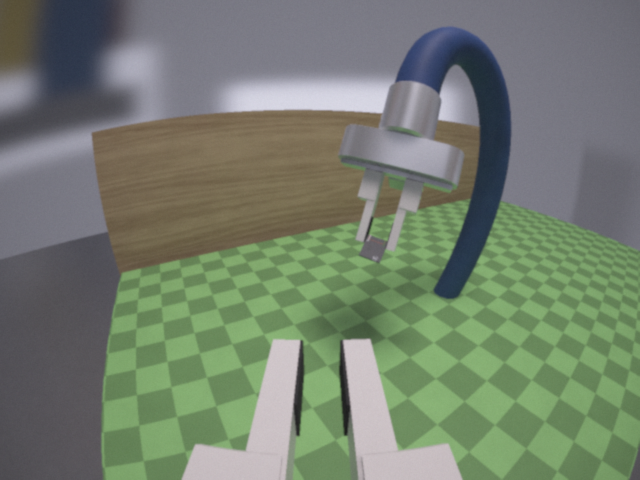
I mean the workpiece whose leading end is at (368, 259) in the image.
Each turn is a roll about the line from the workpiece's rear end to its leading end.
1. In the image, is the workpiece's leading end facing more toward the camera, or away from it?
Toward
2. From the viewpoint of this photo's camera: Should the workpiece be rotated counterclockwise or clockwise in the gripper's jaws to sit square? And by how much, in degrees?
Counterclockwise, 5°
